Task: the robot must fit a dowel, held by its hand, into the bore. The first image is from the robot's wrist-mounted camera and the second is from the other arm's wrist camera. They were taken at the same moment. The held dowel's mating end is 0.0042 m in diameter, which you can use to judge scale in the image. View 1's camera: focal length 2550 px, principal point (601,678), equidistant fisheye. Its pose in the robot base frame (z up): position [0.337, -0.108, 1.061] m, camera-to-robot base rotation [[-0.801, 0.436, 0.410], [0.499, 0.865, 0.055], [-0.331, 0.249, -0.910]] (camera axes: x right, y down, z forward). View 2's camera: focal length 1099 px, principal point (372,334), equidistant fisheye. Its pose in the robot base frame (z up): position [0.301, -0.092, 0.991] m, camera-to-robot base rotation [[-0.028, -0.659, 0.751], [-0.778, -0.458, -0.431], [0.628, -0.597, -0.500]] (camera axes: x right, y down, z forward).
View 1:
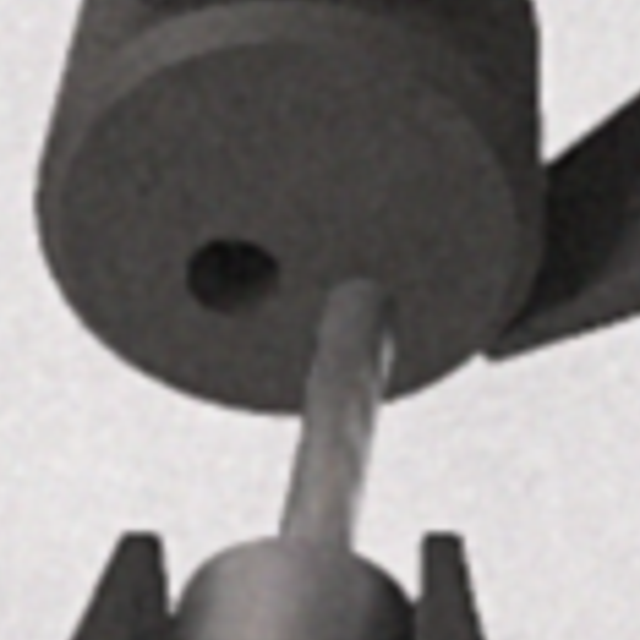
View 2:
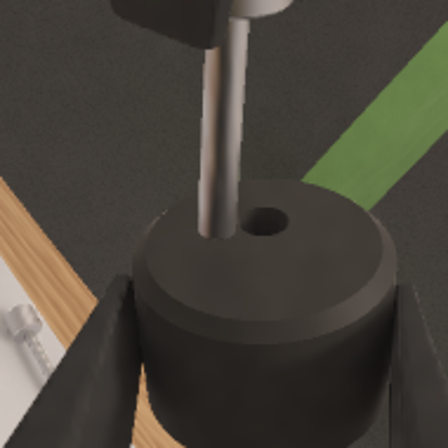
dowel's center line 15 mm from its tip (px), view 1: (331,464)

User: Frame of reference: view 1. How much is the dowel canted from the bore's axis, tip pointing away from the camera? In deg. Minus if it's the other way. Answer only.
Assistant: 2
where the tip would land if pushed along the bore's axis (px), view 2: (218,252)
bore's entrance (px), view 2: (263,221)
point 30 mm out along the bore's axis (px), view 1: (187,632)
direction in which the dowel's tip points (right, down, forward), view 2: [-0.12, 0.77, 0.63]
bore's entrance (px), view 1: (233,277)
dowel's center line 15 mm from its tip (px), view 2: (222,112)

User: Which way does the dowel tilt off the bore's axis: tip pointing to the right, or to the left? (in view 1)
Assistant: right

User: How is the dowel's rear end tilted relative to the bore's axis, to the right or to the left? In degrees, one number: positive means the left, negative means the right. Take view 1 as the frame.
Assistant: 4
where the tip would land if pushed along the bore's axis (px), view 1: (365,276)
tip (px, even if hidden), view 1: (363,305)
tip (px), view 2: (217,232)
